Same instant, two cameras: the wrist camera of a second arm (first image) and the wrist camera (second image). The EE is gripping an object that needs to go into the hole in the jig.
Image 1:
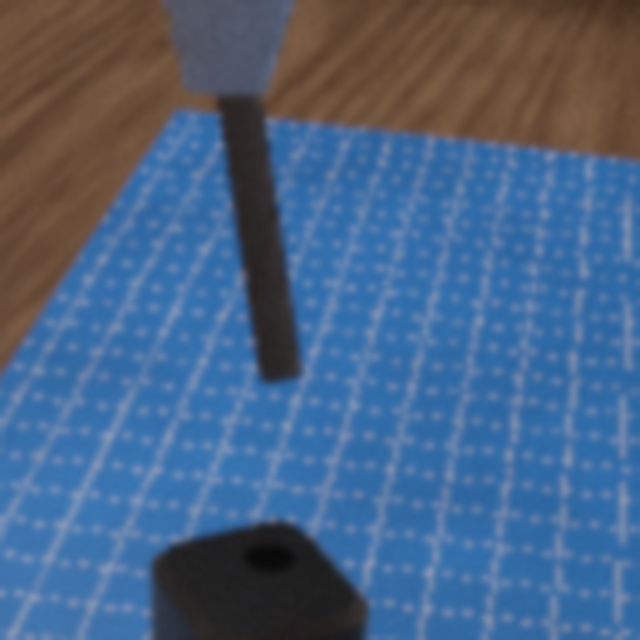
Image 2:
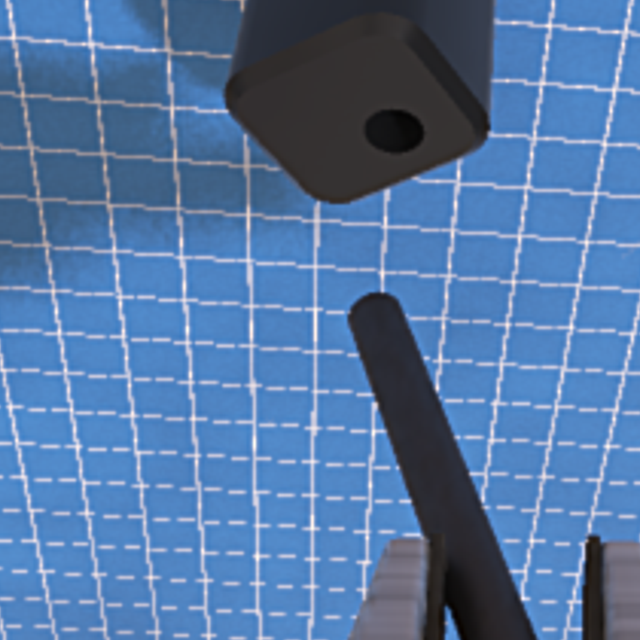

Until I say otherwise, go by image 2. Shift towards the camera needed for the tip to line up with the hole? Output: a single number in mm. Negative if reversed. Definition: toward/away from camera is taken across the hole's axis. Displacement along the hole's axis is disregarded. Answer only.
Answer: 0.5
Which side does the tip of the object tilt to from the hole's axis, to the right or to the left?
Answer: left
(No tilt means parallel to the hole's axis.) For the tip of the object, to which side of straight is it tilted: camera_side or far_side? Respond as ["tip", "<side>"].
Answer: ["tip", "far_side"]
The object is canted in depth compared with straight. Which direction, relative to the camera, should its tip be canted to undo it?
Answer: Toward the camera
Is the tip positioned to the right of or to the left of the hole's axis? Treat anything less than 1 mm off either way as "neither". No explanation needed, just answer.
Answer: neither
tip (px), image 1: x=281, y=378
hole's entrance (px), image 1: x=269, y=557
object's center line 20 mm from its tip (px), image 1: x=256, y=213
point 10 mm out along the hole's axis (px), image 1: x=272, y=490
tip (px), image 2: x=374, y=313
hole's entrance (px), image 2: x=394, y=131
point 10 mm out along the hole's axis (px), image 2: x=387, y=195
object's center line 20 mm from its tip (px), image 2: x=423, y=443
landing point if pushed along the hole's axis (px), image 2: x=394, y=135
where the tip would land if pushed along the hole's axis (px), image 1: x=274, y=558
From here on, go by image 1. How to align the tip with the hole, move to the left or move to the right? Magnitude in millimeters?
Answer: left, 0.5 mm
